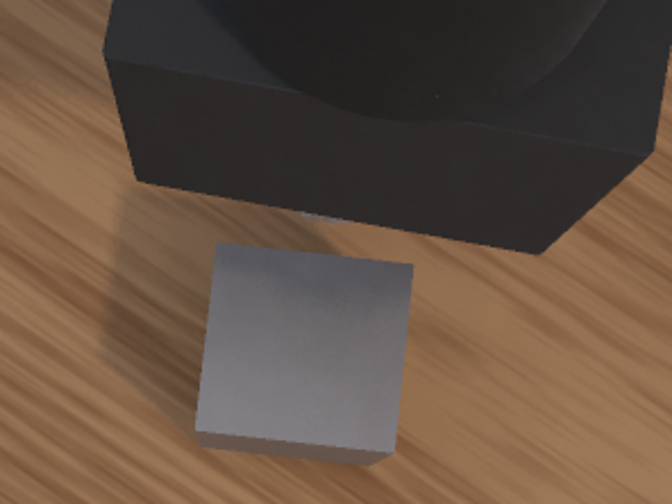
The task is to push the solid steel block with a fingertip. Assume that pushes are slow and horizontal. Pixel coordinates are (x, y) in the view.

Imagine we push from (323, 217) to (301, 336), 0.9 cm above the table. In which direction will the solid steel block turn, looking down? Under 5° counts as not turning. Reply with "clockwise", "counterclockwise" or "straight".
straight
